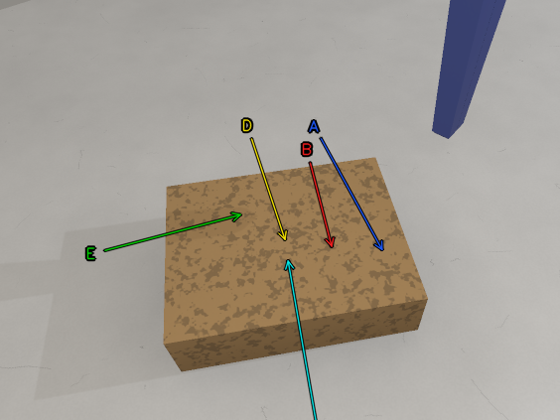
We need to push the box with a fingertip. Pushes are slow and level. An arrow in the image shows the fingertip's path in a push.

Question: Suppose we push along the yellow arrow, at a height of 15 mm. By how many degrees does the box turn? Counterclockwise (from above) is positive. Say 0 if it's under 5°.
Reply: 0

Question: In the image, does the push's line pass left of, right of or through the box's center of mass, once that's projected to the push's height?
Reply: Through it

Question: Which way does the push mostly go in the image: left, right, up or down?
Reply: down

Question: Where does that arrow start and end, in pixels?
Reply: From [251, 138] to [284, 239]
